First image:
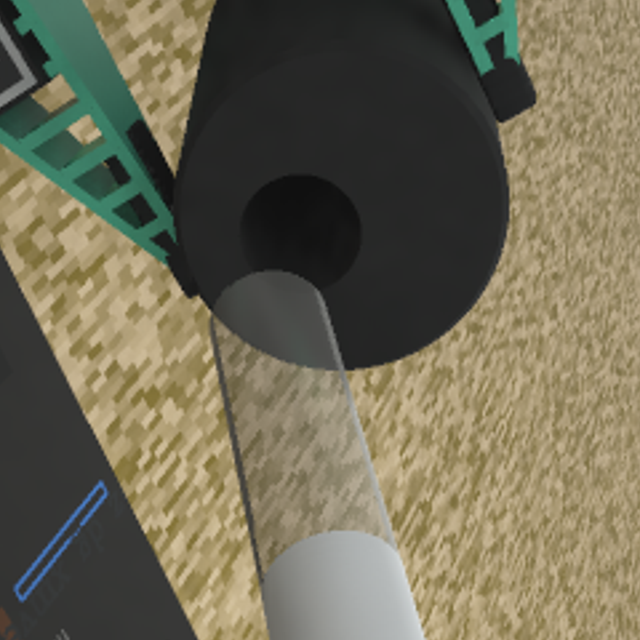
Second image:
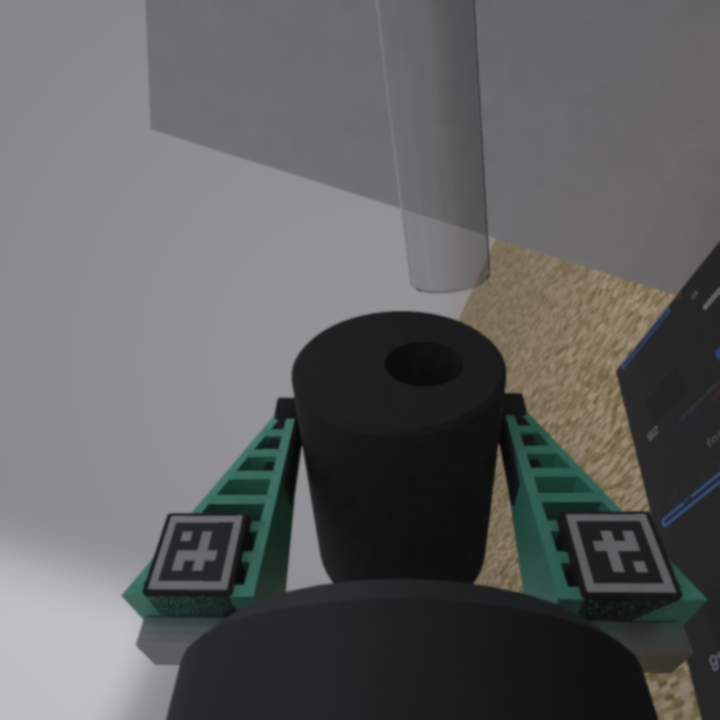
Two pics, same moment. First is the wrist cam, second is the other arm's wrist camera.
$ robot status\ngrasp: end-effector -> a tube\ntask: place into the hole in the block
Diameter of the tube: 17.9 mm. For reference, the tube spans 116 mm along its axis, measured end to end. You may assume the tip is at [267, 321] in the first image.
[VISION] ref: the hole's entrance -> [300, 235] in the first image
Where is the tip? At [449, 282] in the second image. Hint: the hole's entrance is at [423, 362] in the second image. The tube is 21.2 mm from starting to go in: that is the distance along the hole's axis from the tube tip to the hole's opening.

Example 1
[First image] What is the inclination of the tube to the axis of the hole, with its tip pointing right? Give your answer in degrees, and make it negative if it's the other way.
-10

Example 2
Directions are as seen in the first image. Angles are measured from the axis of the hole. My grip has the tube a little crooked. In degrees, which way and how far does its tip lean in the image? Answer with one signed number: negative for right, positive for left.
10°

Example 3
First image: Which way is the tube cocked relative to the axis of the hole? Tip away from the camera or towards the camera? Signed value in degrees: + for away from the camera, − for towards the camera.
-5

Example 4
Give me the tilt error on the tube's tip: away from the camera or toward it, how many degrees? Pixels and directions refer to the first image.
Toward the camera, 5°

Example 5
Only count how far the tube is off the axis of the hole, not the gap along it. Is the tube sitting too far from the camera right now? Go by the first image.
Yes

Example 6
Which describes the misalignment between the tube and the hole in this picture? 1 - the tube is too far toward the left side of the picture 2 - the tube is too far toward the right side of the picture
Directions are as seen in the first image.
1

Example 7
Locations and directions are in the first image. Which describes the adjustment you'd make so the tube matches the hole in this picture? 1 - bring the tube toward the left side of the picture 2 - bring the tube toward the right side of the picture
2
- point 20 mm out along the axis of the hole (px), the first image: [297, 294]
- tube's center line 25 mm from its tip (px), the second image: [439, 164]
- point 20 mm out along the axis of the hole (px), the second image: [424, 289]
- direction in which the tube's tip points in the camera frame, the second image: [0.15, 0.90, 0.40]
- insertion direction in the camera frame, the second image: [0.06, 0.83, 0.56]
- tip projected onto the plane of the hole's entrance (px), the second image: [446, 360]
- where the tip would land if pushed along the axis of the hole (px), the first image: [272, 257]

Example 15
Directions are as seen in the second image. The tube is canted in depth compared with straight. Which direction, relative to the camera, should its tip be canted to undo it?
Away from the camera

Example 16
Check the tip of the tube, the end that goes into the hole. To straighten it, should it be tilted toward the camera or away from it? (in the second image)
Away from it
